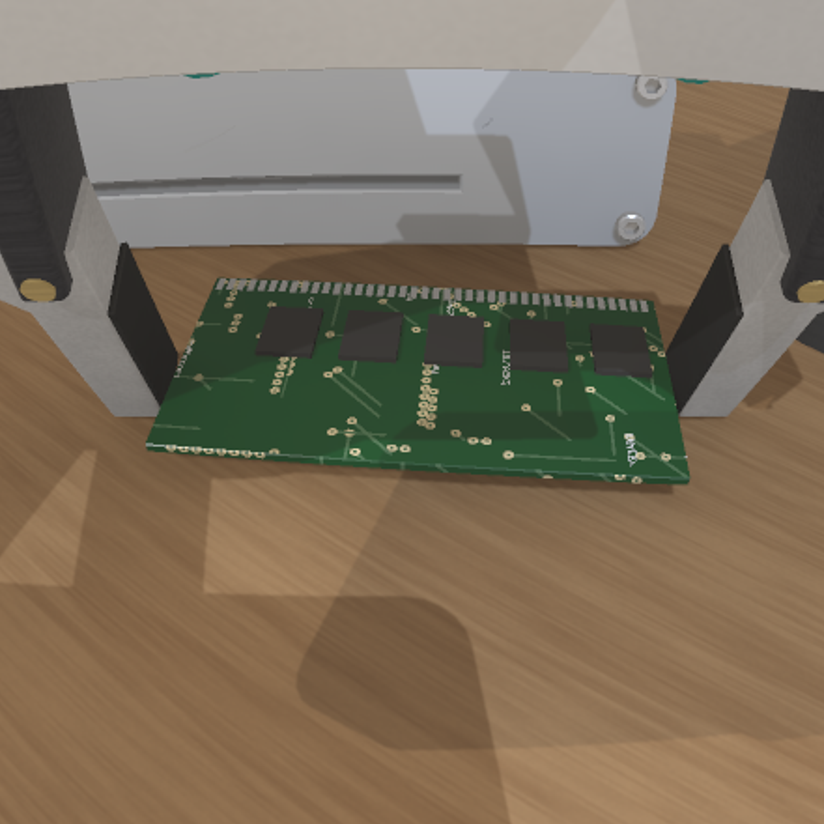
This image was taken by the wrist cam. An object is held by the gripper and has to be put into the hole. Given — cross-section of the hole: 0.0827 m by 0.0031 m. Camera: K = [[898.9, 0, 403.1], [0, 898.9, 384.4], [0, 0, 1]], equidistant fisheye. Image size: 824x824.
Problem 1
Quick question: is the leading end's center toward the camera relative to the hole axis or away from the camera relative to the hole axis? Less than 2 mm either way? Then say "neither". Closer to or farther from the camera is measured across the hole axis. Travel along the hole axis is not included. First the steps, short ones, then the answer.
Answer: Leading end at (433, 290), hole at (252, 185)
Gap along the axis ≈ 22.8 mm
Pushed straight in, it lands at (430, 227)
Its miss has a component of 21.6 px away from the camera
Scale that way ≈ 4.31 px/mm
Offset = 21.6 / 4.31 = 5.0 mm
Answer: away
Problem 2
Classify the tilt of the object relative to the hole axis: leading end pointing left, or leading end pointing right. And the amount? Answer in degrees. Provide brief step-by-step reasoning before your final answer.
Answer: Leading end at (433, 290)
30 mm back along its center line: (421, 397)
If it were straight, that would be at (438, 398)
The difference has a component of 16.8 px left
At about 6.32 px/mm, that's 16.8 / 6.32 = 2.7 mm
Its rear end leans asin(2.7 / 30) = 5° that way, so its leading end points right
Answer: right, 5°
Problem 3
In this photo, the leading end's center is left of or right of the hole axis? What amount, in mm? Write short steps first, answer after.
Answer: Leading end at (433, 290), hole at (252, 185)
Gap along the axis ≈ 22.8 mm
Pushed straight in, it lands at (430, 227)
Its miss has a component of 182.0 px right
Scale that way ≈ 4.97 px/mm
Offset = 182.0 / 4.97 = 36.6 mm
Answer: right, 36.6 mm
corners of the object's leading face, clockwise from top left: (227, 277), (643, 299), (642, 306), (228, 284)
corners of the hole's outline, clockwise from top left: (60, 186), (458, 177), (457, 190), (63, 199)
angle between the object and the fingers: 66°
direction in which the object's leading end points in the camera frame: [0.09, -0.65, 0.76]
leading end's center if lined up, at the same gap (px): (234, 245)
